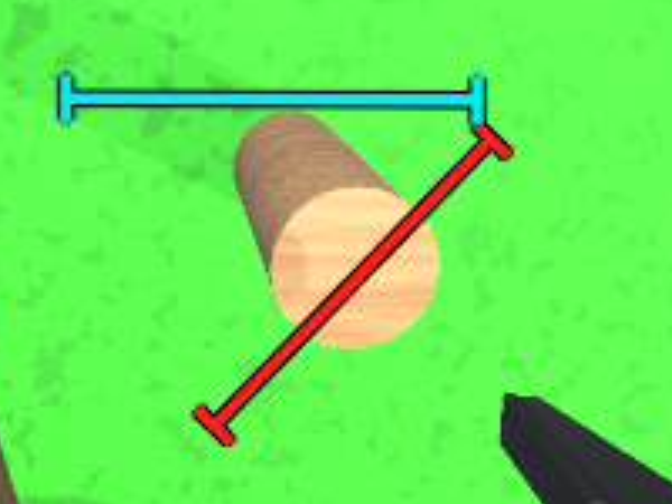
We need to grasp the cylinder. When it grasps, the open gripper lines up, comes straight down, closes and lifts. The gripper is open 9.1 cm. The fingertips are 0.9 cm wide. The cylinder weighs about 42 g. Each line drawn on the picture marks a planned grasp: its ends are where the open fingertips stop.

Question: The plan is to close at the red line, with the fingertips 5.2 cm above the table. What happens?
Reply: A finger catches its edge, and pushes it aside.
